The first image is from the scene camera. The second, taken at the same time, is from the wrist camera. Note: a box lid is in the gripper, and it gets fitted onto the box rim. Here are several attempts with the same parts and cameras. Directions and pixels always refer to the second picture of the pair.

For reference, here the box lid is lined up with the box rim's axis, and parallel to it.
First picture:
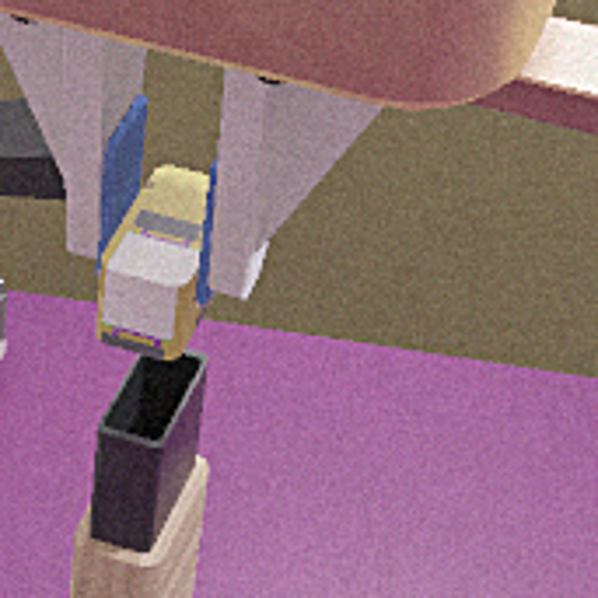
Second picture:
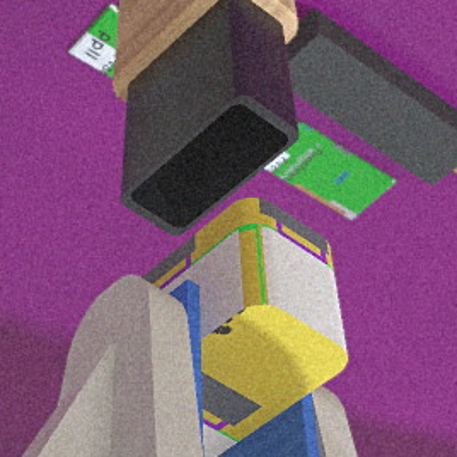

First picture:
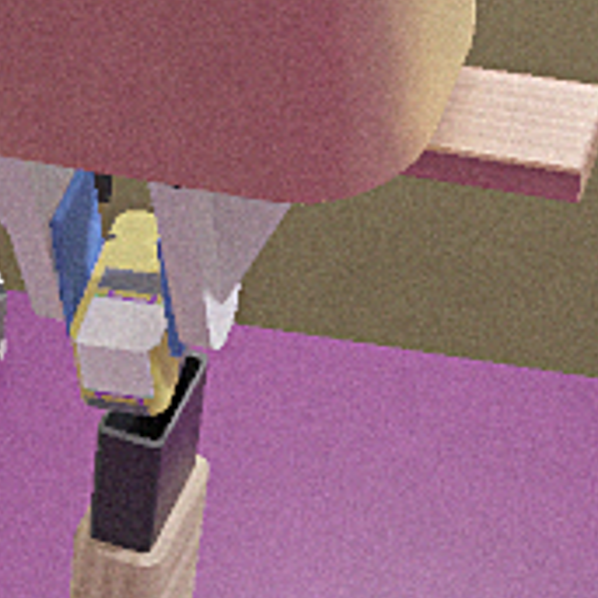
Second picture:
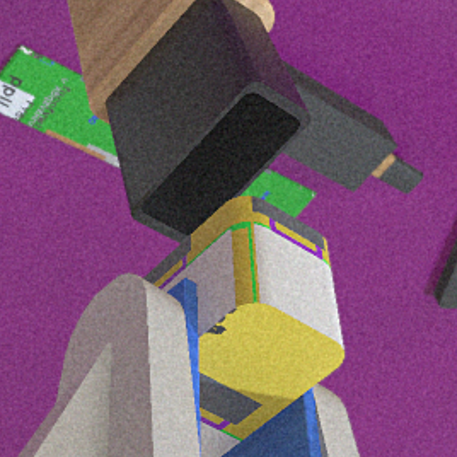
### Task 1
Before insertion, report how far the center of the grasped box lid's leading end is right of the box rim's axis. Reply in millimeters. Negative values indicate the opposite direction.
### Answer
-5.3
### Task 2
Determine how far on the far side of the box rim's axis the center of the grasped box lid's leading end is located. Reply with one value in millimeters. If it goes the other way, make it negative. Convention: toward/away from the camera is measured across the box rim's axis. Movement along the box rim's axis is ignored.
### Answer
3.2
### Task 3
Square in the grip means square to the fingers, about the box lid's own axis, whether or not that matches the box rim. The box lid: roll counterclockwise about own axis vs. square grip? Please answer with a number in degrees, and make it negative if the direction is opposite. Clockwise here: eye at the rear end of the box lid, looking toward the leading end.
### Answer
3
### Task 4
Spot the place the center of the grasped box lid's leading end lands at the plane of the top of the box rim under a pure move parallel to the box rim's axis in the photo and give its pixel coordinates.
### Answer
(186, 199)

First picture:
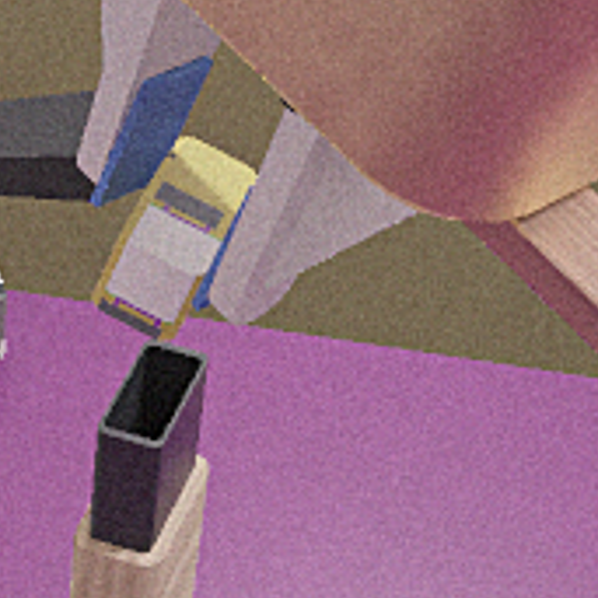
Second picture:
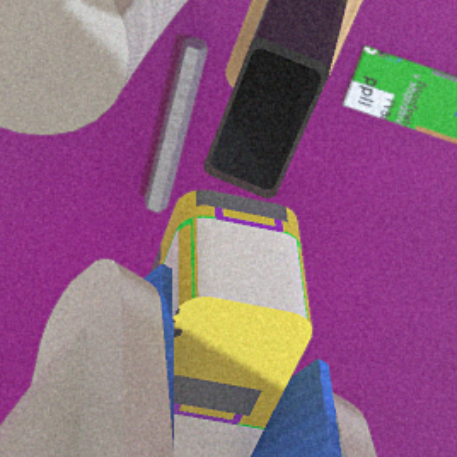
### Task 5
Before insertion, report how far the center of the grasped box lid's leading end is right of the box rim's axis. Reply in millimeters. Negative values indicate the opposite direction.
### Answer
-0.3
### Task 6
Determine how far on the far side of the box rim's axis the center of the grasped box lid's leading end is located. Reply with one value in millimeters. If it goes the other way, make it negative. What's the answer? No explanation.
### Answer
3.7
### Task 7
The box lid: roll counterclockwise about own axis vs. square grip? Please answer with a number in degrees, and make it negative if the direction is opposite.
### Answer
26
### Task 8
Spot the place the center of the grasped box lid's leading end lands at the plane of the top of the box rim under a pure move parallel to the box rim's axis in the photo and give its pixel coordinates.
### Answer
(254, 141)

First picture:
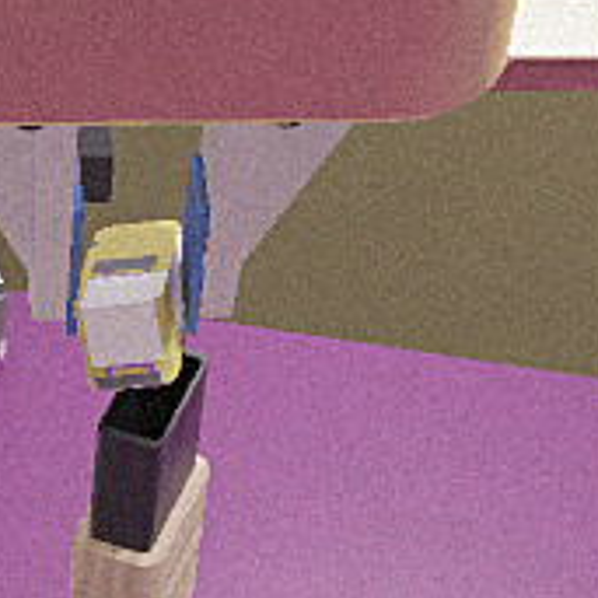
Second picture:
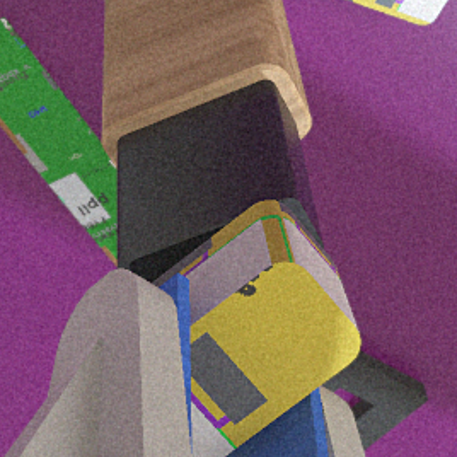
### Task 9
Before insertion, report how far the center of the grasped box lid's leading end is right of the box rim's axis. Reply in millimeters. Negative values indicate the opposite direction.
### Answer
-1.0
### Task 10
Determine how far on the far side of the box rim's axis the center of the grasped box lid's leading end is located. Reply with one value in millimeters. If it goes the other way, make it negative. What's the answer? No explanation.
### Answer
-2.2
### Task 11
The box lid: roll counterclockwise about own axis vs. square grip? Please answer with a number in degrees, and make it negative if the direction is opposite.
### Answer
-12
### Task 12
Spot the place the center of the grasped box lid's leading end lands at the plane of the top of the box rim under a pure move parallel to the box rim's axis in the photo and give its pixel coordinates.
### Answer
(210, 245)

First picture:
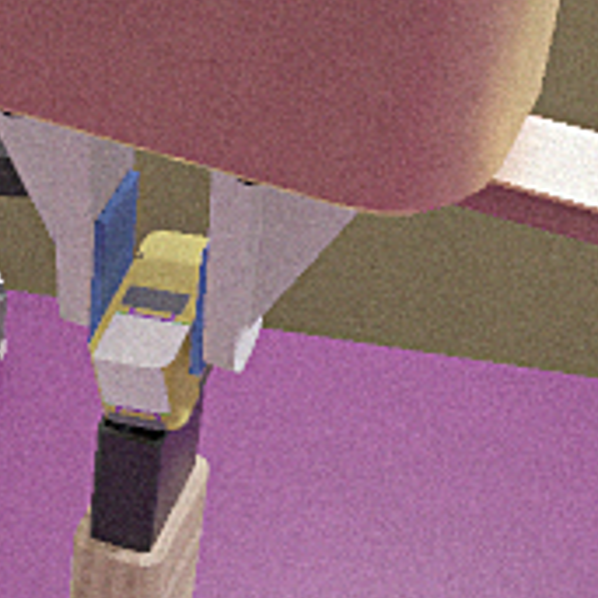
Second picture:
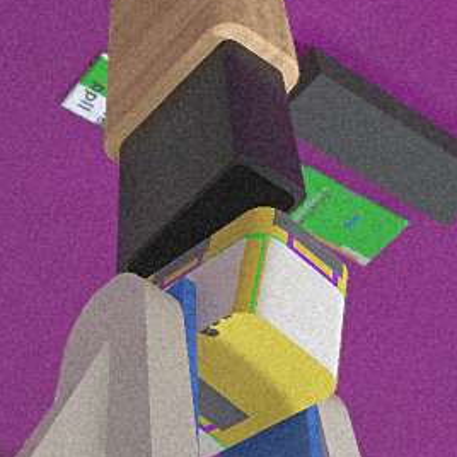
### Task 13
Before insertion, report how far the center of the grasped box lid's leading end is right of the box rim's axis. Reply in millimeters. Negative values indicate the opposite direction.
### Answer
1.8
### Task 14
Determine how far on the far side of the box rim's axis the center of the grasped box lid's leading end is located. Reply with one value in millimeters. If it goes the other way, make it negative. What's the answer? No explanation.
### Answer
1.4
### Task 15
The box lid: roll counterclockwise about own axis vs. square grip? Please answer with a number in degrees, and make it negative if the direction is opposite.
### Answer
1
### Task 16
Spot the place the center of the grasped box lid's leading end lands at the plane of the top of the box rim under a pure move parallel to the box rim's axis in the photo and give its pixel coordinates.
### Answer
(225, 243)

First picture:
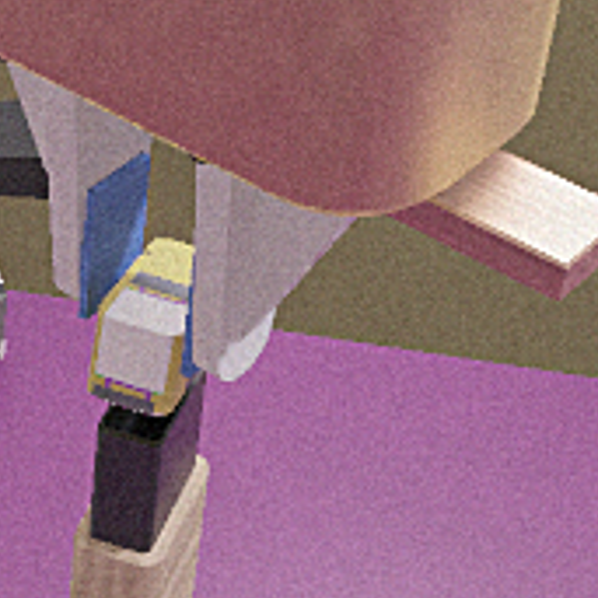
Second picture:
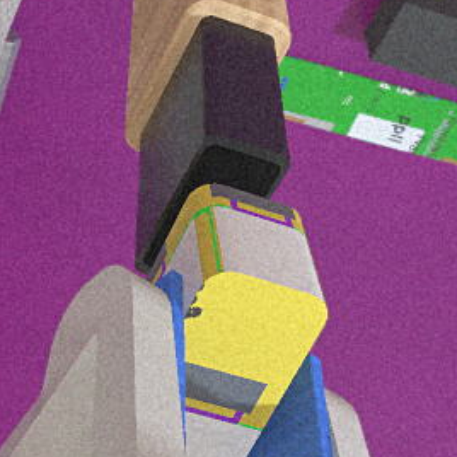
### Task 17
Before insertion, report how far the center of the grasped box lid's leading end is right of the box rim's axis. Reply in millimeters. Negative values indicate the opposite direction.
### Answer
-0.9
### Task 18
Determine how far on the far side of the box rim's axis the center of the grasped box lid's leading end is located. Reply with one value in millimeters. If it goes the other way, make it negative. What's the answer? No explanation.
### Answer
2.9
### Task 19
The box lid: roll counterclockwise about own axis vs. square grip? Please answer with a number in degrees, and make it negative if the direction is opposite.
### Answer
17
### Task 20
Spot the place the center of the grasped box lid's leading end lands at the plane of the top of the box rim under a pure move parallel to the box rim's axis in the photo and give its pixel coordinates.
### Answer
(202, 234)
